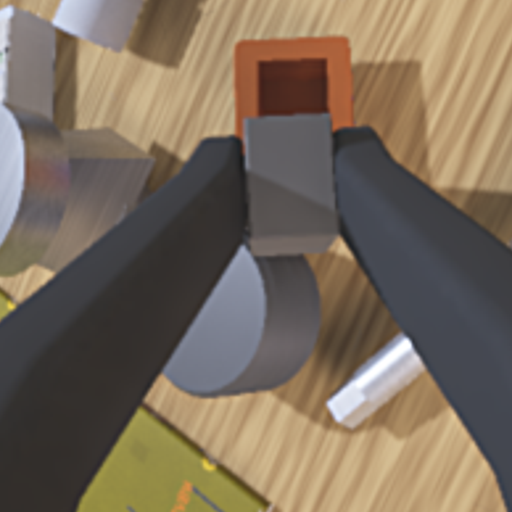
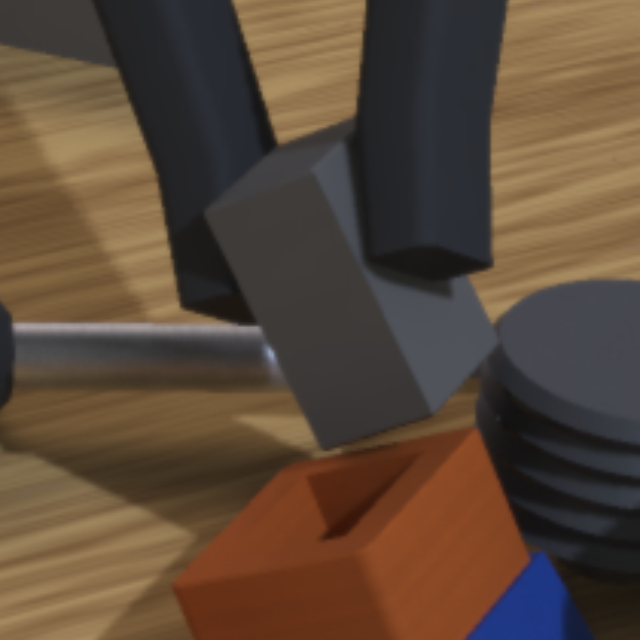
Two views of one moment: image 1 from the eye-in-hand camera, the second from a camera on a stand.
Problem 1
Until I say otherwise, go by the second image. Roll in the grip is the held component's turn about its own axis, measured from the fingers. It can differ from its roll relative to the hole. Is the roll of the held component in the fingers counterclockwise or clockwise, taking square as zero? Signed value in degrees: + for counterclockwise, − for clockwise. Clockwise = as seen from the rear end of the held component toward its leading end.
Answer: 0.0
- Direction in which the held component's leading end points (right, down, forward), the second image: [0.46, 0.87, 0.16]
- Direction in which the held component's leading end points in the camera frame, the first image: [-0.03, 0.24, 0.97]
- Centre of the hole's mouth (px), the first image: (293, 105)
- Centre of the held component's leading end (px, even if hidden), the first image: (285, 204)
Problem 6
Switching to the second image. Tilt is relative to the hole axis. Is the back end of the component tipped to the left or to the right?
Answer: left
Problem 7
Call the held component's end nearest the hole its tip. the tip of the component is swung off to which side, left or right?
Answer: right
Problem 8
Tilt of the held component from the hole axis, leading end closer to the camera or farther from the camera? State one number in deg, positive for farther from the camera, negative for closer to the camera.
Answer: -3.2
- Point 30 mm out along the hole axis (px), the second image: (237, 293)
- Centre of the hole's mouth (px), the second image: (324, 505)
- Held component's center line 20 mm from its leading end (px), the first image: (288, 189)
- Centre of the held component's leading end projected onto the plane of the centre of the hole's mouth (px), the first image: (286, 206)
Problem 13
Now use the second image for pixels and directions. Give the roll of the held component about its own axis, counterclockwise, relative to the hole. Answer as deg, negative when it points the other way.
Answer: +1.8
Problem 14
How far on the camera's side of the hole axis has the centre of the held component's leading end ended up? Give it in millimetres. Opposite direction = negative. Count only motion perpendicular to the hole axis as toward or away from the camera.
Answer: -20.4
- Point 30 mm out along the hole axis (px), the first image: (286, 63)
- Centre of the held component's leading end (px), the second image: (413, 399)
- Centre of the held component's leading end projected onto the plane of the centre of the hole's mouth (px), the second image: (420, 417)
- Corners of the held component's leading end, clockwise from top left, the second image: (394, 381), (496, 347), (432, 417), (328, 450)
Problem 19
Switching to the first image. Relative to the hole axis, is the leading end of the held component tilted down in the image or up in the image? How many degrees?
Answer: 0.5 deg up
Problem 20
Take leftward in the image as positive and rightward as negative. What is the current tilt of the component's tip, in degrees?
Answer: 5.1°
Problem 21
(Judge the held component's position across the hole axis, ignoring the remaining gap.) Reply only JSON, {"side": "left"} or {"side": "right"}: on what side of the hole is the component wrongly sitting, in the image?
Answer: {"side": "left"}
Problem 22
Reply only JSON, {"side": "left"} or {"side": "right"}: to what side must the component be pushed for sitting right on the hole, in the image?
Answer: {"side": "right"}
